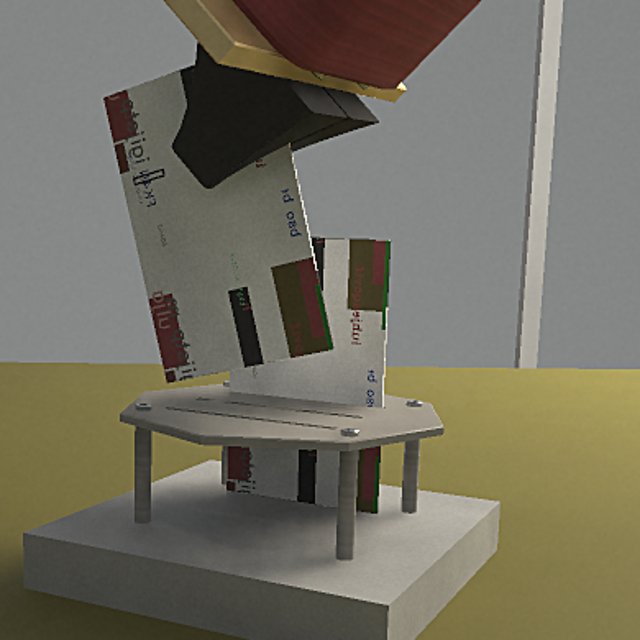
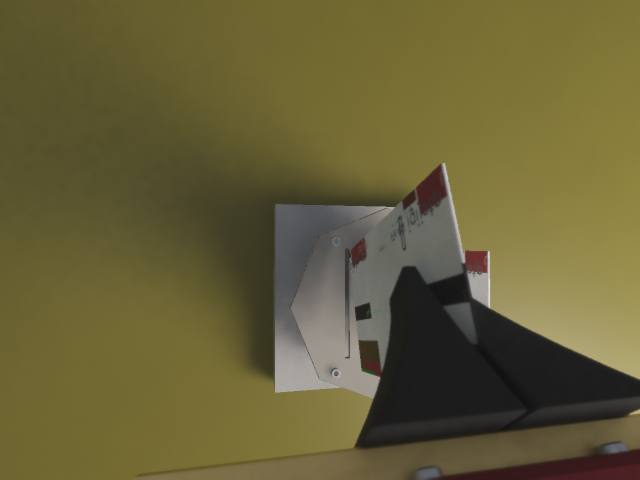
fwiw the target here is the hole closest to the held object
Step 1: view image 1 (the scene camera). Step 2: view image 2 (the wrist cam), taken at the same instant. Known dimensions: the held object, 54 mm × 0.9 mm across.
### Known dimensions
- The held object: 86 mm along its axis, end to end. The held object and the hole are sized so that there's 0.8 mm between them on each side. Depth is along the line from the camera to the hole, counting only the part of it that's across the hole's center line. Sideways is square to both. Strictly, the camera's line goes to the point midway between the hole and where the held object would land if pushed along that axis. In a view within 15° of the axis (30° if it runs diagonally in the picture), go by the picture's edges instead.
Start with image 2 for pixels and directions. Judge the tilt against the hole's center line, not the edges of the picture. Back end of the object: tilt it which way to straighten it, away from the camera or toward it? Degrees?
Away from the camera, 9°
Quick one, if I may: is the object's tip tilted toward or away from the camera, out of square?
Away
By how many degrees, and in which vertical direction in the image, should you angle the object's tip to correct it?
12° up
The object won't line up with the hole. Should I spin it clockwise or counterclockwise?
Spin it 2° clockwise.
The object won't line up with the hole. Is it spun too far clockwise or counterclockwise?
It's spun 2° too far counterclockwise.
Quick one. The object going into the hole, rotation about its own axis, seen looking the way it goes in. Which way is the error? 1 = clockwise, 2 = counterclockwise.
2
